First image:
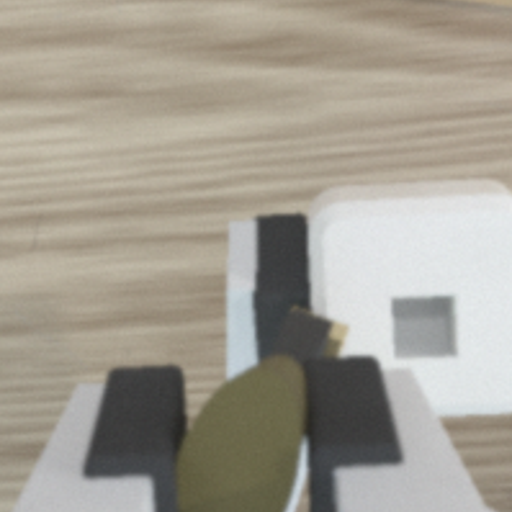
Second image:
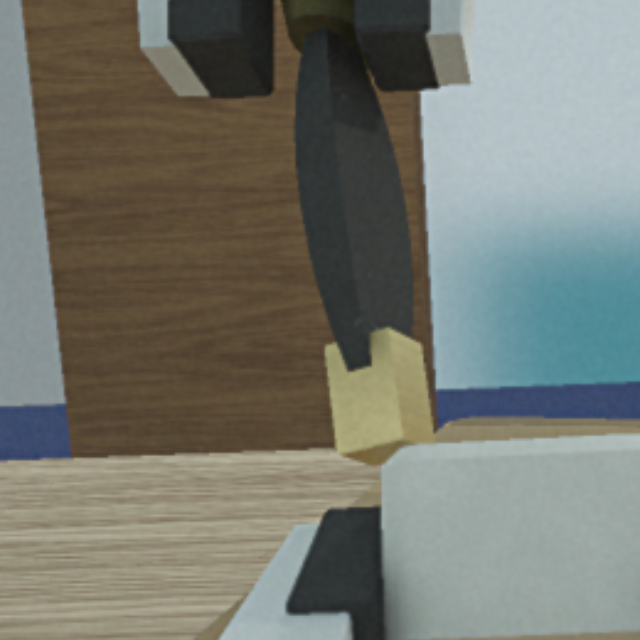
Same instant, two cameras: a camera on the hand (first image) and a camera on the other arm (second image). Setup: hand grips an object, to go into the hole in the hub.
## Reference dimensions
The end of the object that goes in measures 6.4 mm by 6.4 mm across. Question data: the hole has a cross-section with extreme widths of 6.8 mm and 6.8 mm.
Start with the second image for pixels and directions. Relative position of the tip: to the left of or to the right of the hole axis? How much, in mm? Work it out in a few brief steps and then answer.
Tip at (387,453), hole at (525,459)
Gap along the axis ≈ 0.9 mm
Pushed straight in, it lands at (387,463)
Its miss has a component of 138.3 px to the left
Scale that way ≈ 11.43 px/mm
Offset = 138.3 / 11.43 = 12.1 mm
Final answer: Left, 12.1 mm

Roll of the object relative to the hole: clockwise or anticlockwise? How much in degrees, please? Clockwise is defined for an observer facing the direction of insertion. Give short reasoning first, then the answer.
Across its tip, its midline runs from (355,461) to (420,444)
Matched to the hole, that would run from (351,458) to (423,447)
So it's rolled about 21° clockwise
Final answer: Clockwise, 21 degrees

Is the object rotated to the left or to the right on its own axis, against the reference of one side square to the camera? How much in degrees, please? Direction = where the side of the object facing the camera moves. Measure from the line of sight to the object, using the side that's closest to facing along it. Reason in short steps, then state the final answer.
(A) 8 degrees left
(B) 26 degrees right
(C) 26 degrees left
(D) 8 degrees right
Across its tip, its midline runs from (355,461) to (420,444)
Square to the camera, that would run from (350,458) to (423,448)
So it's rolled about 26° to the left
Final answer: C

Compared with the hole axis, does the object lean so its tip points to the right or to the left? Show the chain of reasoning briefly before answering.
Tip at (387,453)
30 mm back along its center line: (347,143)
If it were straight, that would be at (379,133)
The difference has a component of 33.2 px to the left
At about 10.8 px/mm, that's 33.2 / 10.8 = 3.1 mm
Its rear end leans asin(3.1 / 30) = 6° that way, so its tip points to the right
Final answer: Right

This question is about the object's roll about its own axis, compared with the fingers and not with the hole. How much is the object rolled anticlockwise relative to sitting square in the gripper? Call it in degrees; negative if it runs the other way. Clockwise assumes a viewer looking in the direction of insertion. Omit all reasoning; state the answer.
-21

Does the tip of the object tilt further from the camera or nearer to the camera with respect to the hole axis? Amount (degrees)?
Nearer, 3 degrees
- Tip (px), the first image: (313,343)
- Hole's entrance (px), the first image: (423,327)
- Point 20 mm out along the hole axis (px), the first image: (439,371)
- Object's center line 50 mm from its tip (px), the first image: (247,454)
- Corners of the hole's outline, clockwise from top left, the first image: (391,298), (454,295), (456,357), (393,359)
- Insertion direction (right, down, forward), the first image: [0.09, -0.15, 0.98]
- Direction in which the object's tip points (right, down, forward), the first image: [0.20, -0.11, 0.97]
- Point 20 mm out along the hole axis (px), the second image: (515,241)
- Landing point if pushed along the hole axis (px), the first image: (313,341)
